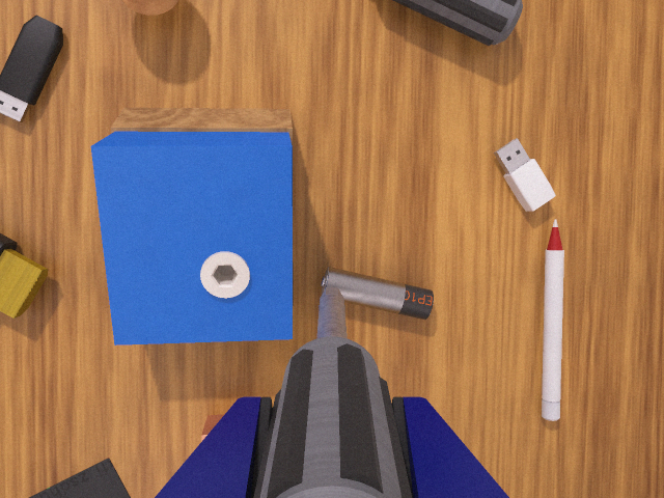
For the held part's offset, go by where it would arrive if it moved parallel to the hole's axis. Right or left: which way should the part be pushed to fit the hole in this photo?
It should be pushed to the left.

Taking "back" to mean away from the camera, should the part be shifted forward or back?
forward

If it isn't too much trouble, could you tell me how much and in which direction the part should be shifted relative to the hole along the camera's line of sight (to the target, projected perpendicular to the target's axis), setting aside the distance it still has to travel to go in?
2.7 mm toward the camera

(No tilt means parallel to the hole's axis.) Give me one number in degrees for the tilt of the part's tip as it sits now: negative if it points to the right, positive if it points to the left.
-6°

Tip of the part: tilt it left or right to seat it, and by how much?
Left by 6°

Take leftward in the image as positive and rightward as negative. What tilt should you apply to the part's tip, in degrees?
6°

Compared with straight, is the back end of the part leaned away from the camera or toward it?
Toward the camera

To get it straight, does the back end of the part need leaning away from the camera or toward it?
Away from the camera
